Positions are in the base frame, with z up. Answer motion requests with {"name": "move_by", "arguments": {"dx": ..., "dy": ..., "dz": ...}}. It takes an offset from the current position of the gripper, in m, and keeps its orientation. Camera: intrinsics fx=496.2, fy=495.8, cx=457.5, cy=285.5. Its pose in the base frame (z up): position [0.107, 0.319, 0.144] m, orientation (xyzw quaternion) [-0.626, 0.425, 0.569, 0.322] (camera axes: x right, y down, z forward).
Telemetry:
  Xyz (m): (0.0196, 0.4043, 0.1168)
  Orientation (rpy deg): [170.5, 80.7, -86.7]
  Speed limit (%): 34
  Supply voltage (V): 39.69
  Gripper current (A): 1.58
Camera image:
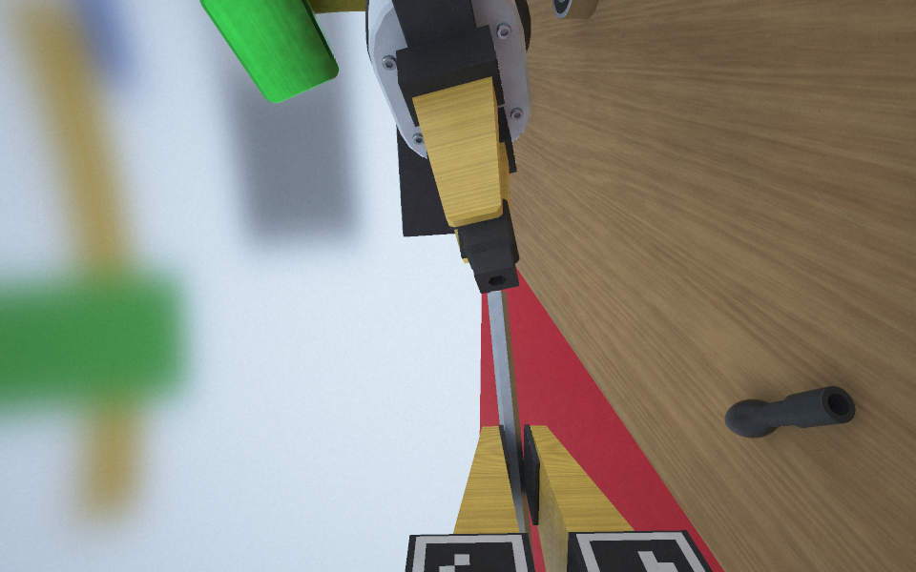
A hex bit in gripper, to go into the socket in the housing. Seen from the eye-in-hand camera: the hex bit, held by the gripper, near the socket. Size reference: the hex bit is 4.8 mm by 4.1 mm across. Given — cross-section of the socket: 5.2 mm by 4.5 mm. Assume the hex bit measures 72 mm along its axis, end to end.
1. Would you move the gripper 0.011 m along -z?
{"name": "move_by", "arguments": {"dx": 0.0000, "dy": 0.0000, "dz": -0.0110}}
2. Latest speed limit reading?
34%
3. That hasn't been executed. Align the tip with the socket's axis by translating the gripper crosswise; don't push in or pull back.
{"name": "move_by", "arguments": {"dx": -0.0057, "dy": 0.0035, "dz": -0.0023}}
